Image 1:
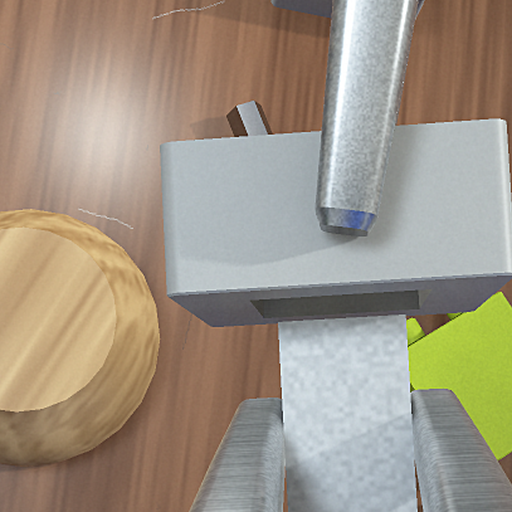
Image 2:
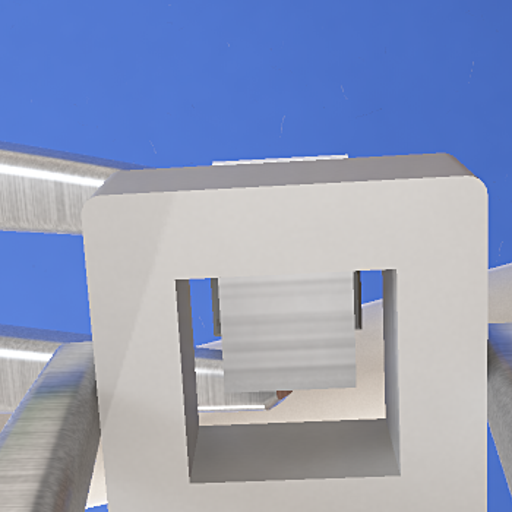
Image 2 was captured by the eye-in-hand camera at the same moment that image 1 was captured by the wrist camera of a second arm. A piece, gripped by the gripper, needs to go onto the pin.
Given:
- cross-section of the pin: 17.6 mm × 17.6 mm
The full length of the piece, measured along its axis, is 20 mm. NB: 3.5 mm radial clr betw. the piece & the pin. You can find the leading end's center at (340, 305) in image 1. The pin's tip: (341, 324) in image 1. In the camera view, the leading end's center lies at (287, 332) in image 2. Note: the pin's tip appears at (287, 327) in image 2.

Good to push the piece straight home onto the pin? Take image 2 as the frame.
Yes. It's lined up and straight, so push it straight on.
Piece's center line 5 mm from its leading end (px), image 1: (339, 271)
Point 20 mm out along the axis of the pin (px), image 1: (334, 188)
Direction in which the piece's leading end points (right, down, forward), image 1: [0.05, 1.00, -0.05]
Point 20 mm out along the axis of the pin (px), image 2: (289, 373)
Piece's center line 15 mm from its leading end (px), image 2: (289, 367)
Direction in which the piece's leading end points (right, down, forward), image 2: [0.05, -0.27, 0.96]
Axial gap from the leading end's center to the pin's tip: 2.8 mm
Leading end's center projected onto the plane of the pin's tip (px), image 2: (287, 327)
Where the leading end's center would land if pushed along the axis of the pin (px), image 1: (341, 324)
